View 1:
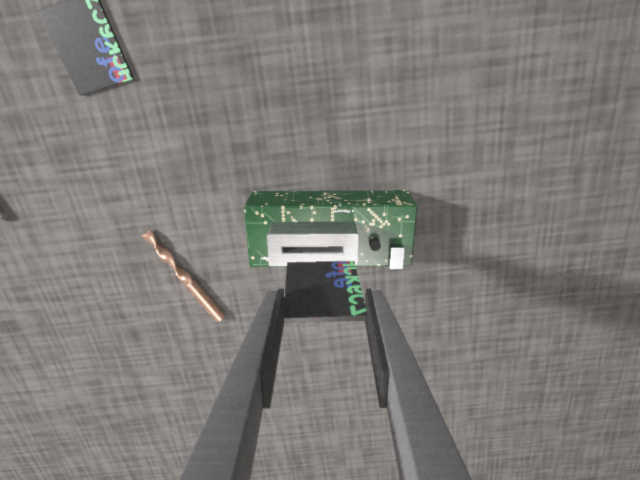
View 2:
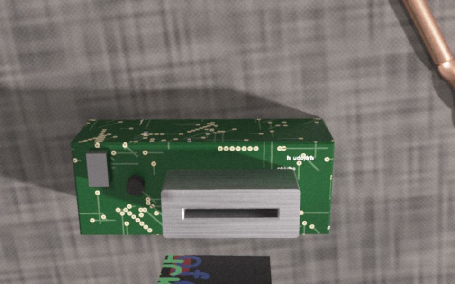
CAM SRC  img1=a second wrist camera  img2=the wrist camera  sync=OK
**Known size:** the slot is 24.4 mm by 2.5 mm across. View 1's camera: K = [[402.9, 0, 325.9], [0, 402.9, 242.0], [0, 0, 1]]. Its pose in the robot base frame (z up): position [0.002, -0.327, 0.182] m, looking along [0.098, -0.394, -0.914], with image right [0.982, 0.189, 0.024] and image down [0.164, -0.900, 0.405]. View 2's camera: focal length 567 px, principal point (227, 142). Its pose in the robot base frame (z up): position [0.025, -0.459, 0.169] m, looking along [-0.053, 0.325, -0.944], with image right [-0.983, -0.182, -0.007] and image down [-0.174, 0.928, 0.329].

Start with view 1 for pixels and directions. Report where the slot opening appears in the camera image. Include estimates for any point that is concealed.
(312, 250)
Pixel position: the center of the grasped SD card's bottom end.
(320, 263)
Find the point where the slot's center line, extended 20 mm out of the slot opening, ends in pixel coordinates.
(312, 274)
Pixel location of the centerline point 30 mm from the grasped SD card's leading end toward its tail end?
(325, 315)
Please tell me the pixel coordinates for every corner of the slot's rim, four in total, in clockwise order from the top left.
(282, 247), (343, 247), (343, 252), (282, 253)
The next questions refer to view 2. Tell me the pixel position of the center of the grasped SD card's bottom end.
(217, 258)
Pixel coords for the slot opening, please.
(230, 214)
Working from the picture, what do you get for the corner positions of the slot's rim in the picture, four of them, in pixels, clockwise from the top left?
(183, 209), (278, 209), (277, 218), (183, 218)
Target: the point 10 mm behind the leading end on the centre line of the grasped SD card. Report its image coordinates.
(215, 281)
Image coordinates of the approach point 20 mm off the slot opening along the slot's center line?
(230, 253)
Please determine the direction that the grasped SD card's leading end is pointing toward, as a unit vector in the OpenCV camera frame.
[0.04, -0.28, 0.96]
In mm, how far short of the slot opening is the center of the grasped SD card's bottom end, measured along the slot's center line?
17 mm
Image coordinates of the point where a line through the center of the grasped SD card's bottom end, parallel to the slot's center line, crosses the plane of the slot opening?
(219, 224)
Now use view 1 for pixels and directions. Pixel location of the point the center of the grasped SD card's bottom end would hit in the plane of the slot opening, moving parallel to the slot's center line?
(320, 243)
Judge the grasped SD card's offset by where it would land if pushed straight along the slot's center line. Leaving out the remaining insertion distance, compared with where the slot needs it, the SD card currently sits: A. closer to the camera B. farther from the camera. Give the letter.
A
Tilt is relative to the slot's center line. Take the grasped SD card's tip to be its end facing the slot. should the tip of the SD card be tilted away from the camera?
yes
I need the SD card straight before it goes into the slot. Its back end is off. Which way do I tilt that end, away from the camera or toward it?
Toward the camera.
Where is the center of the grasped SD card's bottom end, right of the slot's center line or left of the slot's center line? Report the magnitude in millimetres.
right, 3 mm
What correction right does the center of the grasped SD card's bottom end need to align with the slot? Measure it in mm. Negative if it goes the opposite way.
-3
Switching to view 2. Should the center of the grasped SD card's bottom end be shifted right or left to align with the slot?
right
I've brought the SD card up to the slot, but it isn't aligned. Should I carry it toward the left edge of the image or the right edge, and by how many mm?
The right edge, 3 mm
